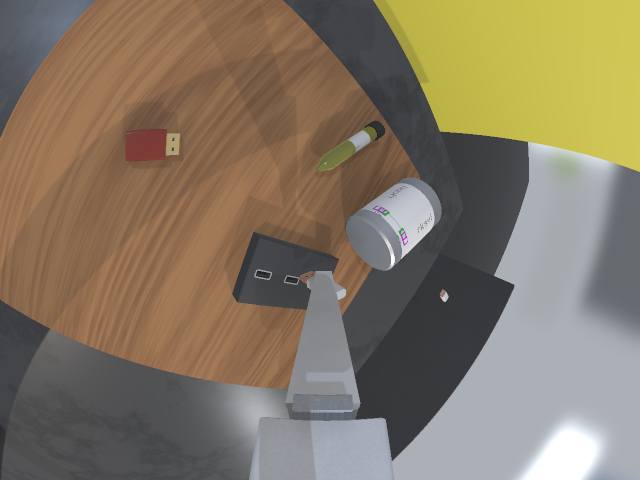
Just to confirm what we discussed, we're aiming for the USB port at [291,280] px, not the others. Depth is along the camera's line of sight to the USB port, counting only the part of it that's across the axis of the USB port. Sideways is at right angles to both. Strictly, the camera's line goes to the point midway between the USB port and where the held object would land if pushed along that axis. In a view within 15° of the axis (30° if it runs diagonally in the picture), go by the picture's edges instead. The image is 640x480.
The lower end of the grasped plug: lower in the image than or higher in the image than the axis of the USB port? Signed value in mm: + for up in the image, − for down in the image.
10.6

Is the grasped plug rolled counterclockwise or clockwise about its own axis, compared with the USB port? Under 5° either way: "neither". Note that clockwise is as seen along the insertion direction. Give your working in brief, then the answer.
Across its tip, its midline runs from (299, 277) to (311, 272)
Matched to the USB port, that would run from (300, 274) to (311, 276)
So it's rolled about 30° counterclockwise
Answer: counterclockwise
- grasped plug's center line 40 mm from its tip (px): (336, 294)
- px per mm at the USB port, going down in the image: 1.2
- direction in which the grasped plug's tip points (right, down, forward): [-0.59, -0.25, 0.77]
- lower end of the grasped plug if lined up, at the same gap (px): (296, 283)
